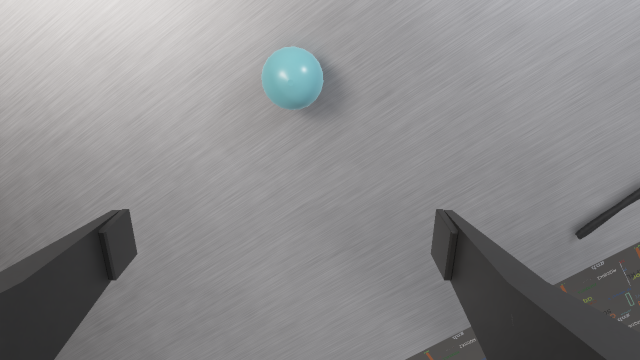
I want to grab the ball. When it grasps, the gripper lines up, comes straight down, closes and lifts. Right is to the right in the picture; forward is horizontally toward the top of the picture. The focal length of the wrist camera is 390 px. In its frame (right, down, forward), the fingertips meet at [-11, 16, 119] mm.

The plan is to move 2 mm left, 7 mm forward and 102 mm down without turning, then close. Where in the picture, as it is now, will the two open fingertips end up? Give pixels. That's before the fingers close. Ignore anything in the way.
[210, 130] and [377, 131]

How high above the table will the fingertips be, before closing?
22 mm

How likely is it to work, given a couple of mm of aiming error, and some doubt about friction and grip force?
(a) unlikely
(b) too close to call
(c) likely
a

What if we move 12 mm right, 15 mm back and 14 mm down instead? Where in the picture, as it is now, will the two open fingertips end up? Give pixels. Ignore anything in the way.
[192, 251] and [450, 251]

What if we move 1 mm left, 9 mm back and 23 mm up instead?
[96, 306] and [450, 306]
